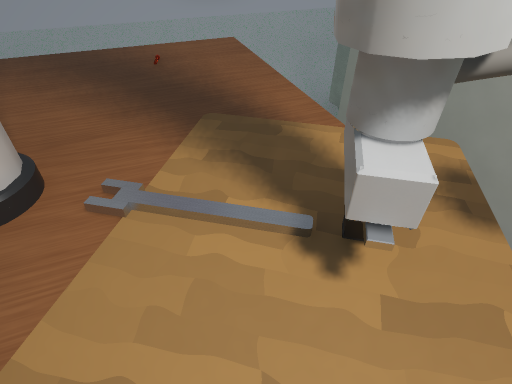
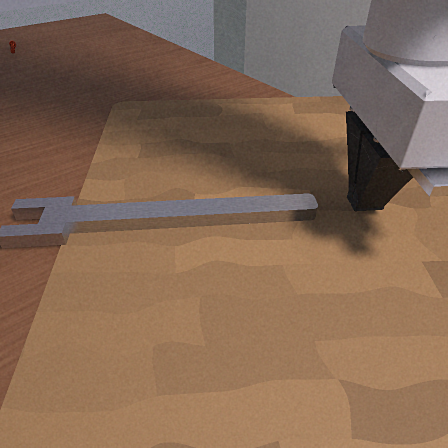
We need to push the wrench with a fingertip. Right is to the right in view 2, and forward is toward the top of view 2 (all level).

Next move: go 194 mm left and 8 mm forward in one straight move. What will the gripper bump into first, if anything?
The wrench
